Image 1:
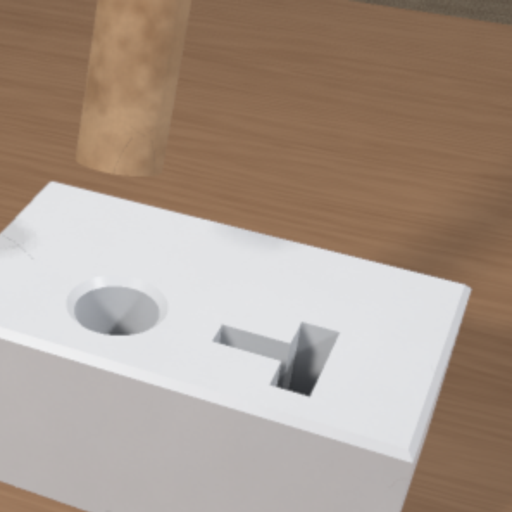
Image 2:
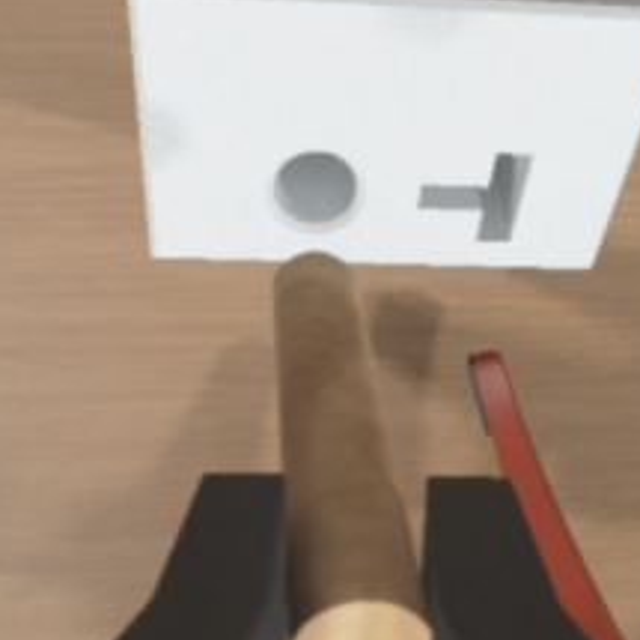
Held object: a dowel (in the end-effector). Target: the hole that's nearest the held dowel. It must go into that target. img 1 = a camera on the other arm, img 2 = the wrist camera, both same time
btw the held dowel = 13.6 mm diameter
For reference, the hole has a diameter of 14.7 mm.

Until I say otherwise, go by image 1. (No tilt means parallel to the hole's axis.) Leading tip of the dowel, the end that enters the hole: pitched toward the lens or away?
Toward the lens

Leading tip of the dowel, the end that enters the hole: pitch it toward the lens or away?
Away

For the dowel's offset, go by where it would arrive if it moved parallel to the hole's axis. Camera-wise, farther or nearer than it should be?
Farther

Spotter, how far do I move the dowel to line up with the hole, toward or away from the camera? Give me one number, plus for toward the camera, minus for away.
+1.4 mm

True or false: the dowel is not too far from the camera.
False

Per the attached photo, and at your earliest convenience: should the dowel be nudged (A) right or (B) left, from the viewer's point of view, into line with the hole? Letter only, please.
A

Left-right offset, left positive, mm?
1.0 mm

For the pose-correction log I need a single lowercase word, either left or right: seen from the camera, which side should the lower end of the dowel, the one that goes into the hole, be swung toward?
right

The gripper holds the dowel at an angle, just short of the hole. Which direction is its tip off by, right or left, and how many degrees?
Left, 6 degrees

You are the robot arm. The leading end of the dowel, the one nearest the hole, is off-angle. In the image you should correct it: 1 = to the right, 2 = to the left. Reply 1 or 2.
1
